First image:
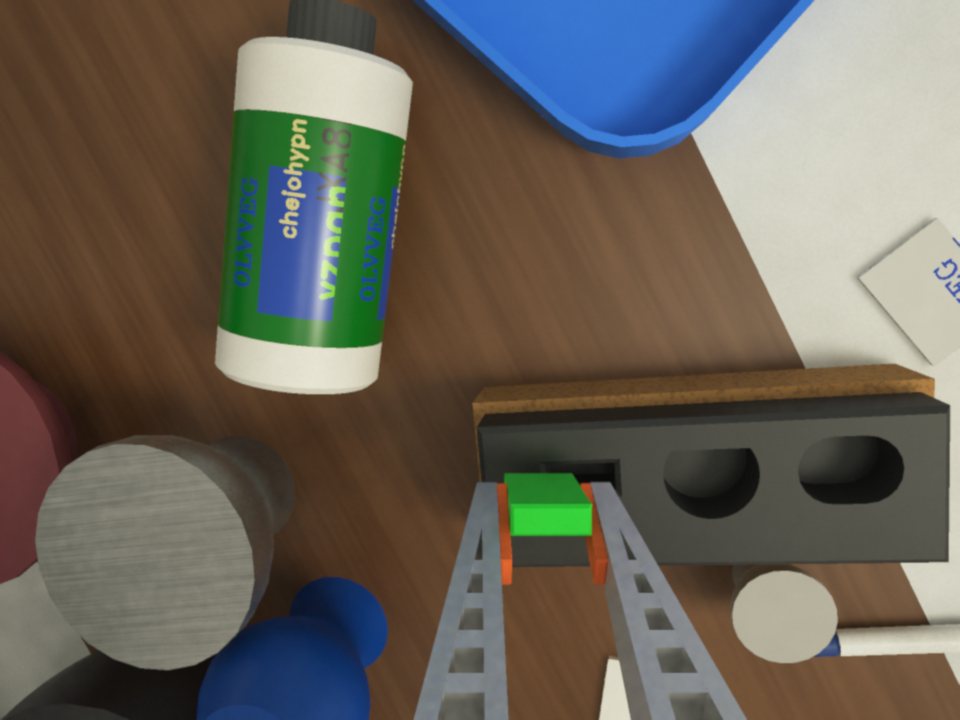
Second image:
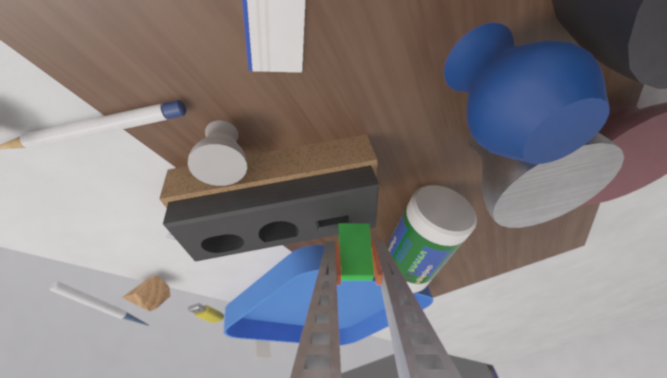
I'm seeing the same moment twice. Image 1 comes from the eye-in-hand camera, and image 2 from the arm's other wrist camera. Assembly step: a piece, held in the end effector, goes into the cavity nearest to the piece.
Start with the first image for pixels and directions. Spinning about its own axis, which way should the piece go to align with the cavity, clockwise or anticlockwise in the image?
It should go anticlockwise.
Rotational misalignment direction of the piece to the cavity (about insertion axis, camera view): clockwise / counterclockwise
clockwise
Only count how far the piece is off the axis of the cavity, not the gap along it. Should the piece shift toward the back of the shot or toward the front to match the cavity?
Toward the front
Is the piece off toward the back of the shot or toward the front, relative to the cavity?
Toward the back
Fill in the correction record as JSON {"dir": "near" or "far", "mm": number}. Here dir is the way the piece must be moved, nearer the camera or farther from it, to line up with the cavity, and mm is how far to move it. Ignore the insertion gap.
{"dir": "near", "mm": 1.9}
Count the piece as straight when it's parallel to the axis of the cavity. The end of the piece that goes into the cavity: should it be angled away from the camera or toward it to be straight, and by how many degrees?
Toward the camera, 7.3°
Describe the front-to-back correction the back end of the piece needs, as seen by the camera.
Leaning away from the camera
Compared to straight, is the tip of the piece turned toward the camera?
No
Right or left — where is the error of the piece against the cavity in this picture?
Left
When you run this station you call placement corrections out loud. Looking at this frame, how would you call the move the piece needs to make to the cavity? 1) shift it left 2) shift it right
2
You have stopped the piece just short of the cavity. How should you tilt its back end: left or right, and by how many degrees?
Left, 8.6°
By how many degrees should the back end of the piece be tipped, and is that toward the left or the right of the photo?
8.6°, toward the left.
